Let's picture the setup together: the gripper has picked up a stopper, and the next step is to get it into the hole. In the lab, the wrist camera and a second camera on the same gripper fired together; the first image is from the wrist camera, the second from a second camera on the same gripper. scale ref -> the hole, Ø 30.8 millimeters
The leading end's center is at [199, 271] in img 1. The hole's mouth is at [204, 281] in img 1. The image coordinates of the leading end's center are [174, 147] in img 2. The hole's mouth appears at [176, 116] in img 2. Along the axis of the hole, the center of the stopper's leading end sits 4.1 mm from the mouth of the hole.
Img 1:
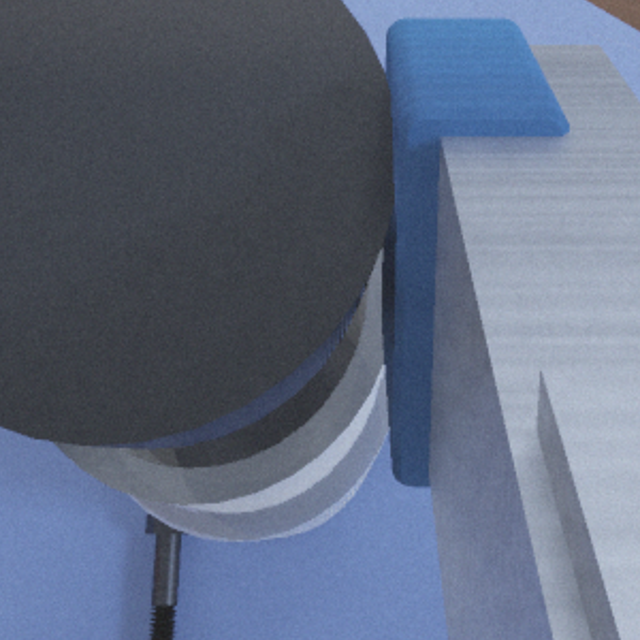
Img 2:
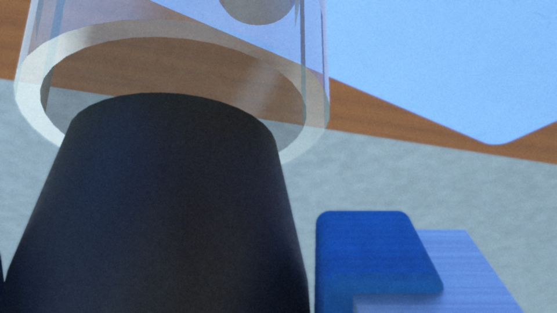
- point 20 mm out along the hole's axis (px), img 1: [173, 222]
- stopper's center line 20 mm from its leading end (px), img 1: [164, 207]
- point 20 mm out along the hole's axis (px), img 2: [163, 281]
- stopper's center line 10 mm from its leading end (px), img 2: [167, 228]
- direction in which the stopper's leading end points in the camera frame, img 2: [0.00, -0.90, 0.44]
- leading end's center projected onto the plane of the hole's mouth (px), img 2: [176, 115]
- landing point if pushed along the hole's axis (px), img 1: [204, 281]

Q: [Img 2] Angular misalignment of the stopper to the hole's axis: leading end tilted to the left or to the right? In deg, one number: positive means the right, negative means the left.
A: 0

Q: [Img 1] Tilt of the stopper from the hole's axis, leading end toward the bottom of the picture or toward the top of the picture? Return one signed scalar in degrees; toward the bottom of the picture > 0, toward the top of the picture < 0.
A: 0
